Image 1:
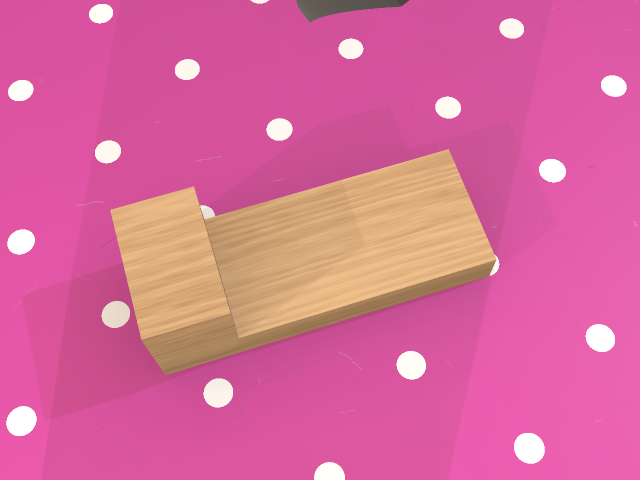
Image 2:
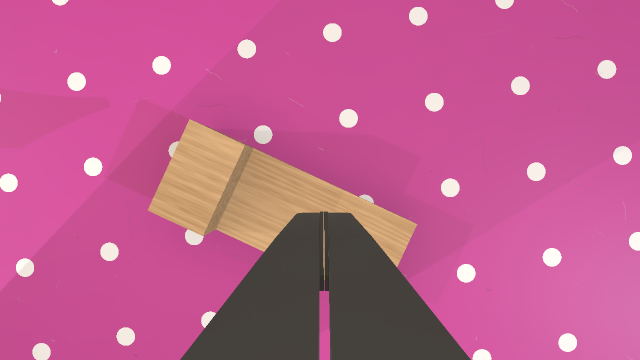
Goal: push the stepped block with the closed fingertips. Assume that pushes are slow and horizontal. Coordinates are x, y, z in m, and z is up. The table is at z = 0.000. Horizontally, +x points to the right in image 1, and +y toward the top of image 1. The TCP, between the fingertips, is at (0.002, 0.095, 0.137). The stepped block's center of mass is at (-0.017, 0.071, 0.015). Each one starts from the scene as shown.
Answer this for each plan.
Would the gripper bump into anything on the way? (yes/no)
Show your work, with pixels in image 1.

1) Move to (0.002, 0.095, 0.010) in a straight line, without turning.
Path of the gripper's tip: (324, 0) to (327, 212)
Height above the table: 0.137 m to 0.010 m
After 0.120 m, a finger hits the stepped block at (329, 209).
Answer: yes

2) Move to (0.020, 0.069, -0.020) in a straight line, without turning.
Path of the gripper's tip: (324, 0) to (369, 299)
Height above the table: 0.137 m to -0.020 m
After 0.122 m, a finger hits the stepped block at (364, 256).
Answer: yes

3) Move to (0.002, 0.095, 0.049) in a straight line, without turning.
Path of the gripper's tip: (324, 0) to (326, 164)
Height above the table: 0.137 m to 0.049 m
Nothing is in the way.
Answer: no

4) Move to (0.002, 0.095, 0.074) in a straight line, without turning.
Path of the gripper's tip: (324, 0) to (326, 127)
Height above the table: 0.137 m to 0.074 m
Nothing is in the way.
Answer: no
